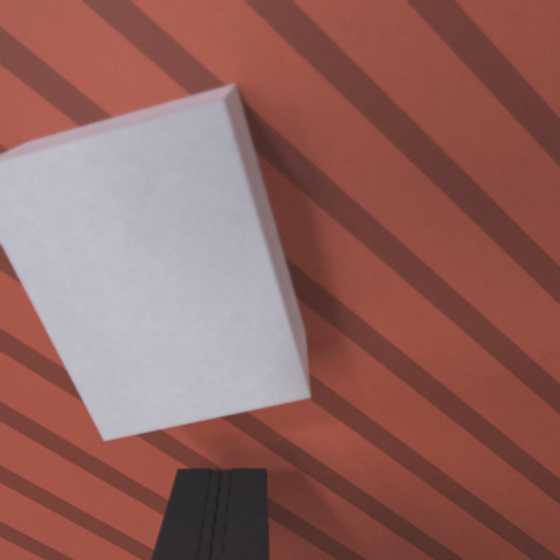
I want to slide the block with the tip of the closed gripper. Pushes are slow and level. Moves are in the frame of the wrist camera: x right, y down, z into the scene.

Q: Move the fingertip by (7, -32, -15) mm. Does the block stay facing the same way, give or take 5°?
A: No.

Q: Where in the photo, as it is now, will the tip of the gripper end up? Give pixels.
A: (266, 332)

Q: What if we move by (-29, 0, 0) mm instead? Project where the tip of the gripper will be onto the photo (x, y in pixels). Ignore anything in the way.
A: (53, 510)
